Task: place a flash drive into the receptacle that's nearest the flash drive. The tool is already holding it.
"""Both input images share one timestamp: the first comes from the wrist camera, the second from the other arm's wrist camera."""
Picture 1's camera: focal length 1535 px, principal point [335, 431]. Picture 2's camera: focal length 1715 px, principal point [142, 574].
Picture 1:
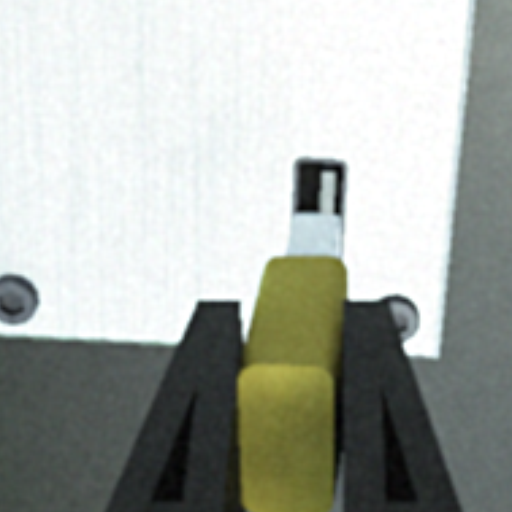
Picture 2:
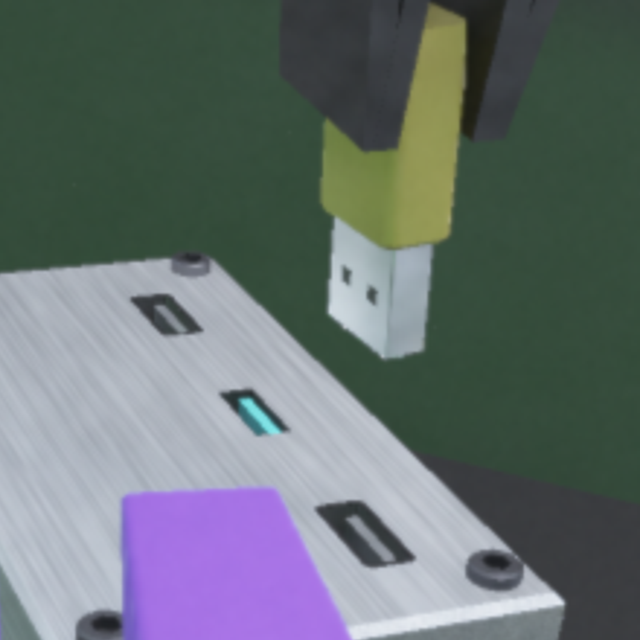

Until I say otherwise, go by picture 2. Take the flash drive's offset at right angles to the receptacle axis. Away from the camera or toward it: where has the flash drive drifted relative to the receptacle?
Away from it
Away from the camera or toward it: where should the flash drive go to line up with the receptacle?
Toward it
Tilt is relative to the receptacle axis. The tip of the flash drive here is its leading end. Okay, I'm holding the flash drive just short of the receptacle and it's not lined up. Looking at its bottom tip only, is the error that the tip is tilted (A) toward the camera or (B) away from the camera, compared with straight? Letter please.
B
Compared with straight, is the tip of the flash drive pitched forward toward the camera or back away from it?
The tip is pitched back away from the camera.
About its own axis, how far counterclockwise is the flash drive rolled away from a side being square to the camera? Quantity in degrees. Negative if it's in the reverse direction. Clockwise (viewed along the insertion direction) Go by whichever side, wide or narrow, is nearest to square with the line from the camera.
32
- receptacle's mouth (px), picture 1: [318, 216]
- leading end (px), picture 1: [316, 272]
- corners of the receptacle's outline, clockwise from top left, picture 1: [298, 160], [344, 163], [337, 269], [293, 266]
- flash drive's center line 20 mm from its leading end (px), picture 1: [300, 367]
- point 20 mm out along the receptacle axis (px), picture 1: [316, 292]
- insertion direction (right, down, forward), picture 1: [0.00, -0.50, 0.87]
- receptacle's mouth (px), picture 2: [364, 533]
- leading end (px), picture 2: [374, 333]
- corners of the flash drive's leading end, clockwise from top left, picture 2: [327, 314], [364, 307], [423, 352], [385, 360]
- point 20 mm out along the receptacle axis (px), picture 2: [387, 365]
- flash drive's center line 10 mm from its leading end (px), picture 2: [381, 241]
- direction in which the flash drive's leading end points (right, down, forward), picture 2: [0.01, 0.84, 0.55]
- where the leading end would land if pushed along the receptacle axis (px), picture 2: [350, 519]
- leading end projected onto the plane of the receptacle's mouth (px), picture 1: [318, 188]
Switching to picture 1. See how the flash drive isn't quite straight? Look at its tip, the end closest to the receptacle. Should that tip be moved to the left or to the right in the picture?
Left
